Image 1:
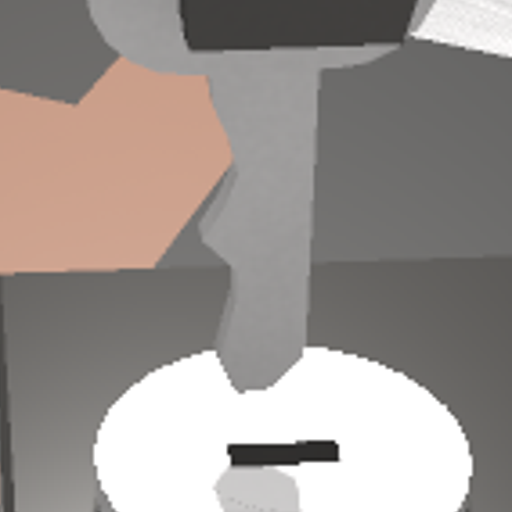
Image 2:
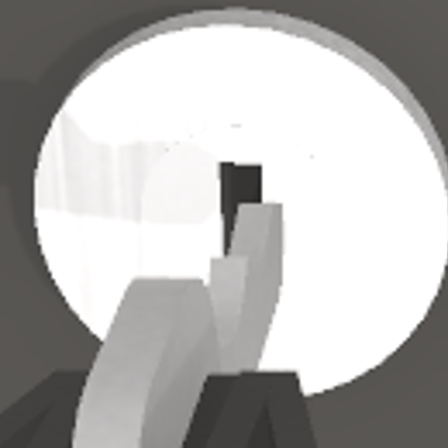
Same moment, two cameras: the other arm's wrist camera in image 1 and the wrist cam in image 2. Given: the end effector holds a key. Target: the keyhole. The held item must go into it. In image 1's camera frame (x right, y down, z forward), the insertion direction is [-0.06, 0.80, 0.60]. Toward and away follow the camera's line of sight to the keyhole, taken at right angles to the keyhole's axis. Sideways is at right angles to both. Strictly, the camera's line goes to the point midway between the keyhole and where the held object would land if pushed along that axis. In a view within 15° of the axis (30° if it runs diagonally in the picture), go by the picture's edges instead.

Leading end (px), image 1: x=249, y=383
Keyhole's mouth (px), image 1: x=283, y=454
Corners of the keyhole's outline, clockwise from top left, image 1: x=225, y=444, x=336, y=439, x=342, y=463, x=229, y=468
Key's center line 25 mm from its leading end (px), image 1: x=258, y=92
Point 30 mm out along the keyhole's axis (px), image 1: x=302, y=111
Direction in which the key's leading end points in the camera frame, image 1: [-0.05, 0.80, 0.59]
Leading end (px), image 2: x=266, y=218
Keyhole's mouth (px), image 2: x=242, y=219
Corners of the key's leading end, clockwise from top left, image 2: x=248, y=202, x=282, y=202, x=284, y=234, x=251, y=235
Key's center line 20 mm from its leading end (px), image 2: x=218, y=360
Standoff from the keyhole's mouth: 5.0 mm
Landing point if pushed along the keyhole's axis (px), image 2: x=277, y=187
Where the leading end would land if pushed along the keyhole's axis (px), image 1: x=247, y=435
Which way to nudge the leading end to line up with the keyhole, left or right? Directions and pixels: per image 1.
Right
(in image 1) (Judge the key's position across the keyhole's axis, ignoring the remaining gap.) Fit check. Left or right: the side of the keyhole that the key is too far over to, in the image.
Left
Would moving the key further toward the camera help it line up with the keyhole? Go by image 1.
Yes
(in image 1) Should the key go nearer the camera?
Yes
